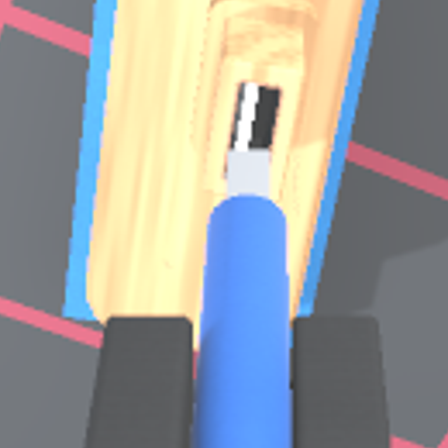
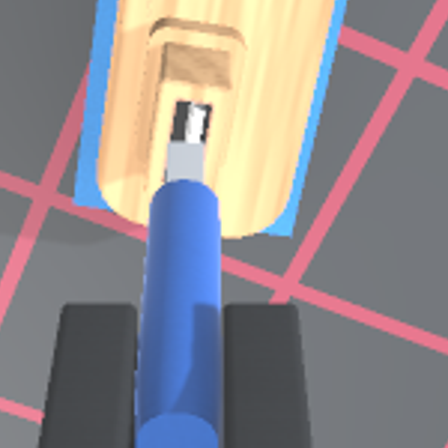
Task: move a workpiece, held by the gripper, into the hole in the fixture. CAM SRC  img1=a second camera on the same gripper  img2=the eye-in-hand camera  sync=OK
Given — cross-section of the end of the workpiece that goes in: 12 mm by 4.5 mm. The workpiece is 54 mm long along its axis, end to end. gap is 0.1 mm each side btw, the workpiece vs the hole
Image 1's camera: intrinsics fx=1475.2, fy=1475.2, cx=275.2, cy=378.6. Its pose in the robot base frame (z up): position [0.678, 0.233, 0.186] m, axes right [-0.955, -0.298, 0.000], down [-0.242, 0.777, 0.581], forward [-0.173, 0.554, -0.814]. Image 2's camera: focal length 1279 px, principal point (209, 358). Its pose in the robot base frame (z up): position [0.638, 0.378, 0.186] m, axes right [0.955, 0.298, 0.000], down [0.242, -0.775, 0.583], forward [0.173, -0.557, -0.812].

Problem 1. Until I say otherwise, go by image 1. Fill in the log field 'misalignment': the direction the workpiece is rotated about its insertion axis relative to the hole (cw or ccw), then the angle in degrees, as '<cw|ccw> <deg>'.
ccw 10
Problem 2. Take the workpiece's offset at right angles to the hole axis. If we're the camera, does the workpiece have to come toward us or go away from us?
toward us
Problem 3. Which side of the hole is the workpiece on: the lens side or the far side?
the far side
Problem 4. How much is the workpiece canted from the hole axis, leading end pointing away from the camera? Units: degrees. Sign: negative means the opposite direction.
0
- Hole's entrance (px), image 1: (252, 134)
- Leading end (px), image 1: (249, 199)
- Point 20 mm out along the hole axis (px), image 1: (249, 220)
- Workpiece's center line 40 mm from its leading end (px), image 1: (243, 423)
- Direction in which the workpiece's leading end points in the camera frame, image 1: [0.00, -0.58, 0.82]
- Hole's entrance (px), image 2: (187, 144)
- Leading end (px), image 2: (186, 184)
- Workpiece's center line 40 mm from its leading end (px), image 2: (180, 379)
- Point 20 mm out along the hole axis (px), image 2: (184, 219)
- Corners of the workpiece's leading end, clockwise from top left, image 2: (167, 140), (204, 140), (205, 227), (169, 227)
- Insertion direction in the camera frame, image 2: [0.00, -0.58, 0.81]
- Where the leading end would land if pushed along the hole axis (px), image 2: (188, 136)
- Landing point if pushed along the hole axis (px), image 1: (251, 144)
